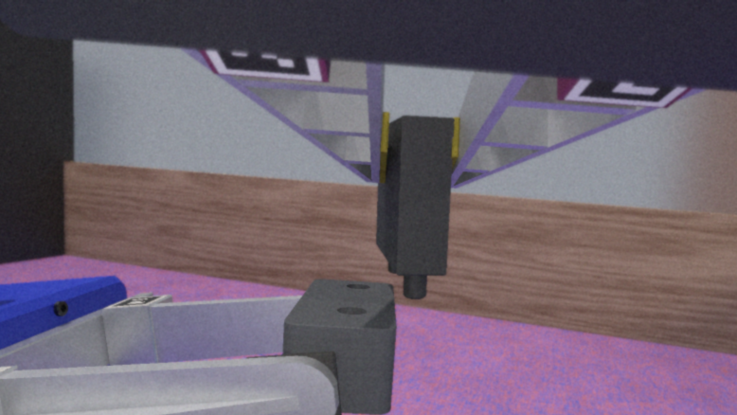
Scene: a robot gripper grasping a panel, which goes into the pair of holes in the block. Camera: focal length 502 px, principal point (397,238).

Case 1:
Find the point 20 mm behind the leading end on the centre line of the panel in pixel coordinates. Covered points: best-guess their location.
(407,216)
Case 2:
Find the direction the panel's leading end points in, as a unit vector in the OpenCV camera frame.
[-0.04, 0.99, 0.15]
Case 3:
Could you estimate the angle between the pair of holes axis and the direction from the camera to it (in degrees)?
77
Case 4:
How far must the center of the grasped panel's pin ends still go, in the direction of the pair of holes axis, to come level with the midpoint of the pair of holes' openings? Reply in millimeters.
3.5 mm
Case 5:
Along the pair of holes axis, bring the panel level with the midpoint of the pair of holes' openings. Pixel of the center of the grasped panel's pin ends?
(404,294)
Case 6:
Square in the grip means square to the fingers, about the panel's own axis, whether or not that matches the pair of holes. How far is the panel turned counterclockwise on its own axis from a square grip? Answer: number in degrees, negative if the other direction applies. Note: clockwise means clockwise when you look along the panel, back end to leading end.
7
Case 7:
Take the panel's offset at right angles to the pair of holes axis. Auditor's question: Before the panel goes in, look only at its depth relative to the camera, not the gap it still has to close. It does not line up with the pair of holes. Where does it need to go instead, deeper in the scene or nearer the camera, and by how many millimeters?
Nearer the camera, 7.5 mm
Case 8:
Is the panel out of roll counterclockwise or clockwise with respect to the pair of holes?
counterclockwise
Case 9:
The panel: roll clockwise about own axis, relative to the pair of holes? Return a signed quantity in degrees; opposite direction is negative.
-7
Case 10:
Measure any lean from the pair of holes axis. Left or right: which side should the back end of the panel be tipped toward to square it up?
Right
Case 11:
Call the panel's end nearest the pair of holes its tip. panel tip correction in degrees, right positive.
-2
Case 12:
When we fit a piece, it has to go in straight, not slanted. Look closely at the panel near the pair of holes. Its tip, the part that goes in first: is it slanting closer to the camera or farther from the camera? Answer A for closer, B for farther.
B
